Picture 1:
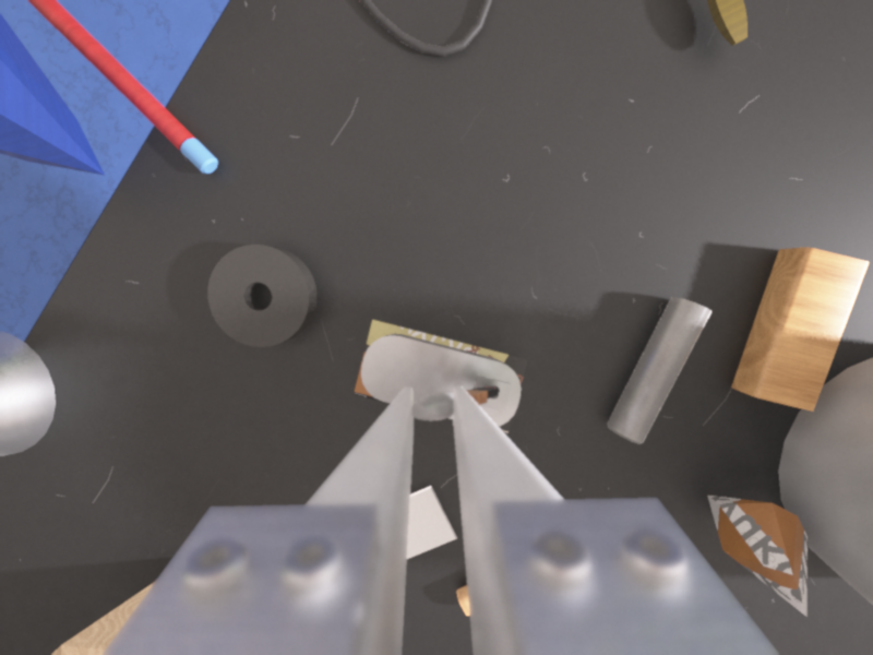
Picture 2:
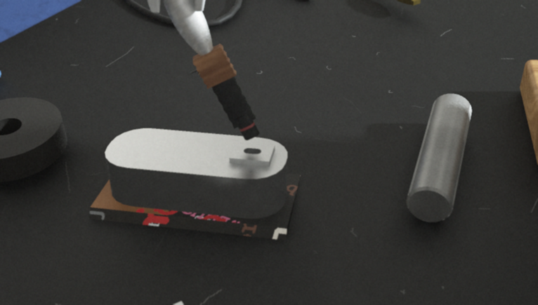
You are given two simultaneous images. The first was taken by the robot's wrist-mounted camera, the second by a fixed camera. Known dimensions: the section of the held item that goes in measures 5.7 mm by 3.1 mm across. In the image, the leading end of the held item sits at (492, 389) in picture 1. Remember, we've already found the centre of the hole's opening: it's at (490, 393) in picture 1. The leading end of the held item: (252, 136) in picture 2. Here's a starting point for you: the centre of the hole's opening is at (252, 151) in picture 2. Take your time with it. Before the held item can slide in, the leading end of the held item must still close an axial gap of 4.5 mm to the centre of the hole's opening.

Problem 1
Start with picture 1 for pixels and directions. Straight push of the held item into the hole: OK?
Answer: No. Swing the held item's tail end 24° right and 4° down in the image, pivoting on its tip. Roll it 15° clockwise, as seen from its tail end. Shift the held item 2 mm down in the image. Then slide it straight in.
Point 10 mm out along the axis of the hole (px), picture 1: (494, 398)
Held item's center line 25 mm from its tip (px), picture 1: (469, 396)
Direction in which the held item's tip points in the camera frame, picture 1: [0.42, 0.05, 0.91]
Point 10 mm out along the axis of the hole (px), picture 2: (251, 125)
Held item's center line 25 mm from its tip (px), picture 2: (219, 75)
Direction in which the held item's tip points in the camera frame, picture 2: [0.42, 0.79, 0.44]
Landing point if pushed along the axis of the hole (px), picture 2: (252, 147)
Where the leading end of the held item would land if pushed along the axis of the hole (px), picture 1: (491, 387)
